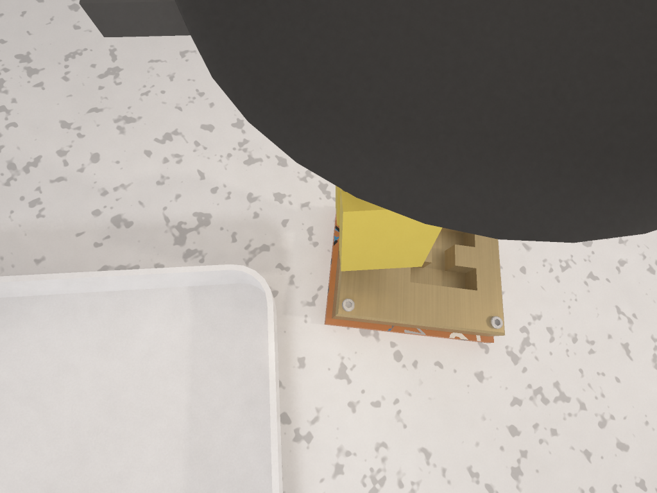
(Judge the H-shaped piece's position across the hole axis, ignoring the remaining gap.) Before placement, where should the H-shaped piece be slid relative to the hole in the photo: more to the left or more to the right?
It should be slid more to the right.

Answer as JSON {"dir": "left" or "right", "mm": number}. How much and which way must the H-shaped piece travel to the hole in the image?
{"dir": "right", "mm": 40.4}

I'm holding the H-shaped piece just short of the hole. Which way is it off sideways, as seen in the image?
Left.

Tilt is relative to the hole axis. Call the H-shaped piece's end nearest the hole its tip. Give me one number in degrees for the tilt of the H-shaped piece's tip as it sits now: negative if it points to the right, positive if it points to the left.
-7°

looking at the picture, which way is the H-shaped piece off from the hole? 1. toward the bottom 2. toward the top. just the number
2

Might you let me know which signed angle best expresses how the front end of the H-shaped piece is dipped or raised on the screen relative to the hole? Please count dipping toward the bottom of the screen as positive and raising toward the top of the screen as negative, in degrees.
+12°

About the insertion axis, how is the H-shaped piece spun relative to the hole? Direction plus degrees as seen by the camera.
CCW 8°

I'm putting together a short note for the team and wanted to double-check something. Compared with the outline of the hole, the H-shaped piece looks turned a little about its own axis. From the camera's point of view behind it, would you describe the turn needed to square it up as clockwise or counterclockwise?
Clockwise

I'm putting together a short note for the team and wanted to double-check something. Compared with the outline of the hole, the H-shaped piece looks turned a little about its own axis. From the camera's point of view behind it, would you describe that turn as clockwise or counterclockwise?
Counterclockwise
